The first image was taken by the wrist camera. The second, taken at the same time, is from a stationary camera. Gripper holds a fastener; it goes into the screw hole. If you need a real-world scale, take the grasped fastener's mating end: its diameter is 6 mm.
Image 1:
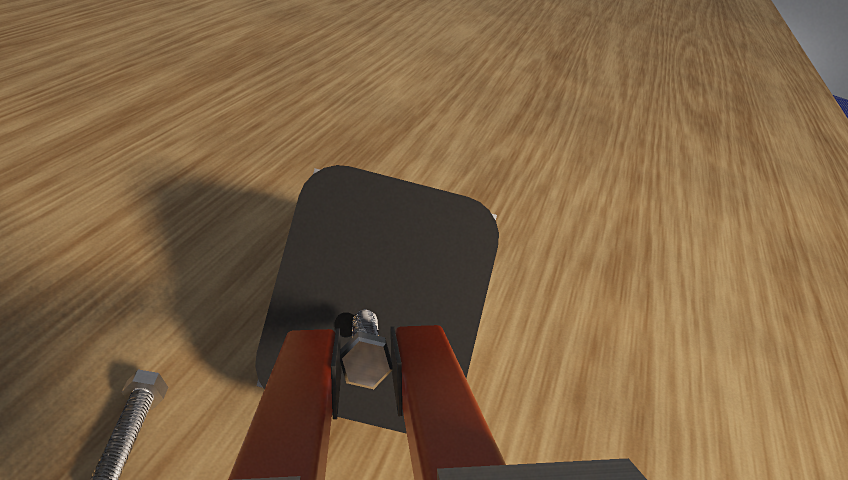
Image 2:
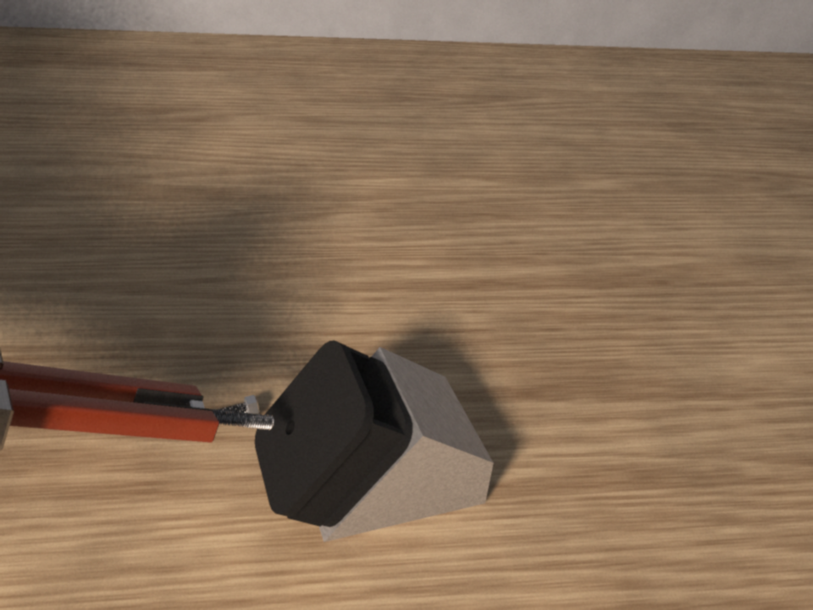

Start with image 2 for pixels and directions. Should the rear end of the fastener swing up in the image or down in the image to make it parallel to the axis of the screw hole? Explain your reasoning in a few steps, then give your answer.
Tip at (270, 422)
20 mm back along its center line: (225, 417)
If it were straight, that would be at (228, 408)
The difference has a component of 10.2 px down in the image
At about 2.62 px/mm, that's 10.2 / 2.62 = 3.9 mm
Its rear end leans asin(3.9 / 20) = 11° that way, so its tip points up in the image
=> up

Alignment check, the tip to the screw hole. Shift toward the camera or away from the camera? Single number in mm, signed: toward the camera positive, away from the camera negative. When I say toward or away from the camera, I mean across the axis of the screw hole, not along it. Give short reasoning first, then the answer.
Tip at (270, 422), screw hole at (290, 427)
Gap along the axis ≈ 12.9 mm
Pushed straight in, it lands at (296, 431)
Its miss has a component of 6.8 px toward the camera
Scale that way ≈ 1.3 px/mm
Offset = 6.8 / 1.3 = 5.2 mm
=> -5.2

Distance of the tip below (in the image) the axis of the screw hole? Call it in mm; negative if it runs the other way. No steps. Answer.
+0.6

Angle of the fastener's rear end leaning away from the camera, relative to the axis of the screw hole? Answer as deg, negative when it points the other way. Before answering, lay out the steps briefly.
Tip at (270, 422)
20 mm back along its center line: (225, 417)
If it were straight, that would be at (228, 408)
The difference has a component of 1.3 px away from the camera
At about 1.22 px/mm, that's 1.3 / 1.22 = 1.1 mm
Its rear end leans asin(1.1 / 20) = 3° that way, so its tip points toward the camera
=> +3
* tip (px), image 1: (364, 321)
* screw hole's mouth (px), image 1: (345, 324)
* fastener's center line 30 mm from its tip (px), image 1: (365, 355)
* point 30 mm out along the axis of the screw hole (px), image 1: (339, 329)
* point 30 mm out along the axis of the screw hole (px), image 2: (229, 407)
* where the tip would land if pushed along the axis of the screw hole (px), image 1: (365, 319)

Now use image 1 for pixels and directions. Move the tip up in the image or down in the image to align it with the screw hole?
down

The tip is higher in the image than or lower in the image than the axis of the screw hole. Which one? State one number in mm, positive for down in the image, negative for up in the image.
-1.3
